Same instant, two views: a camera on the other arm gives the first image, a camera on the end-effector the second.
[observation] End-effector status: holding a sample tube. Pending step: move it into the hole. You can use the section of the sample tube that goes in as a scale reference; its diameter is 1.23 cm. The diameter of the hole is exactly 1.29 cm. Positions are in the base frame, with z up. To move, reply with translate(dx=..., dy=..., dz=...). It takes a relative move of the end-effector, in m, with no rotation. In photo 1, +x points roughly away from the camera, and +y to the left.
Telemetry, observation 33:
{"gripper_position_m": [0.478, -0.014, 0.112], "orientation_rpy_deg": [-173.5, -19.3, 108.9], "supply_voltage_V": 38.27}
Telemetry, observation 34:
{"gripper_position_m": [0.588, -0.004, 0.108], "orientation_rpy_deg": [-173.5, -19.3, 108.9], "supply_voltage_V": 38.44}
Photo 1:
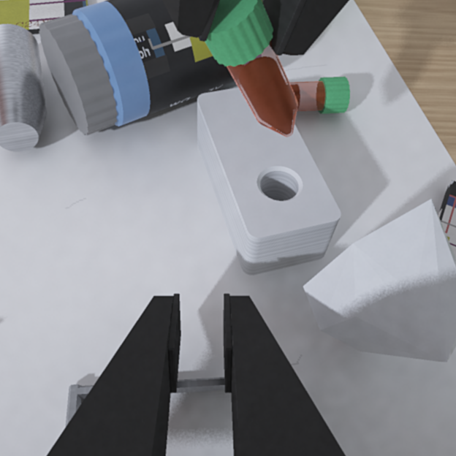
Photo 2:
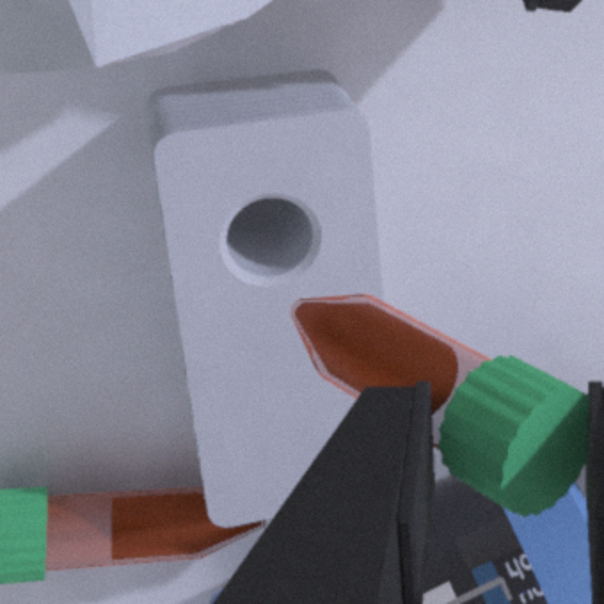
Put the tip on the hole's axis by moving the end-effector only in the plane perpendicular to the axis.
translate(dx=-0.001, dy=-0.001, dz=0.000)
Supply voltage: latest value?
38.44 V
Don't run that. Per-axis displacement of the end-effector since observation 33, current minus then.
[0.110, 0.010, -0.004]
